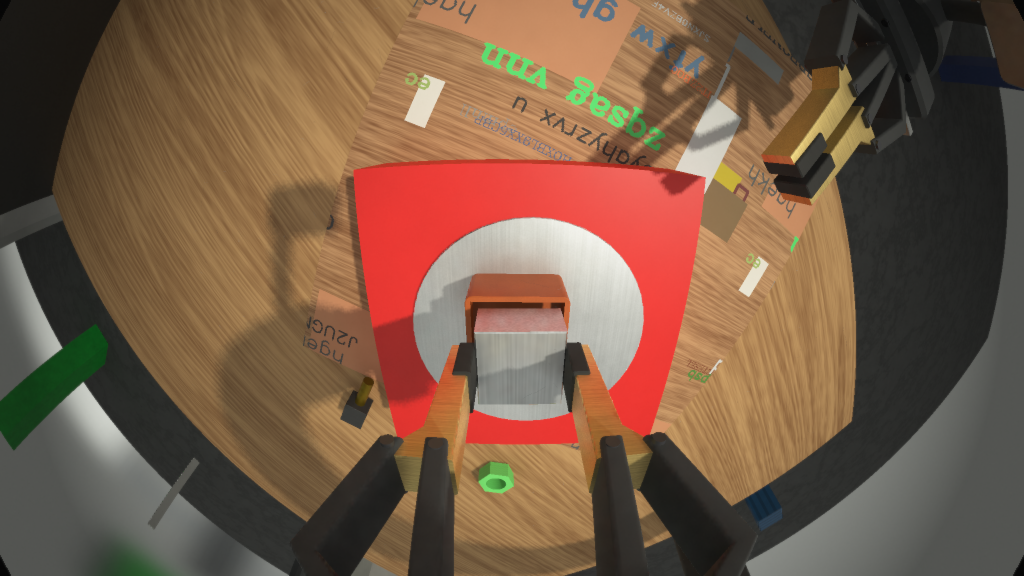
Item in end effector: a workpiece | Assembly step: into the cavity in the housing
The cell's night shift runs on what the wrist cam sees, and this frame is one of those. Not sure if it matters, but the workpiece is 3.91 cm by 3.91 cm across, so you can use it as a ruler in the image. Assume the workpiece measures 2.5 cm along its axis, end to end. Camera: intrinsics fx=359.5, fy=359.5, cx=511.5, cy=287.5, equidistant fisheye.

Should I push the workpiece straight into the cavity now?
Yes. It's lined up and straight, so push it straight in.
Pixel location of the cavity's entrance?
(516, 342)
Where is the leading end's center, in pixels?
(518, 343)
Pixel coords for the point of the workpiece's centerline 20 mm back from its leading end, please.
(520, 365)
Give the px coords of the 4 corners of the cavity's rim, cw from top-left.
(470, 301), (565, 302), (558, 378), (473, 378)
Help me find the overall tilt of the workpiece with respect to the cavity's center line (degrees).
1.6°
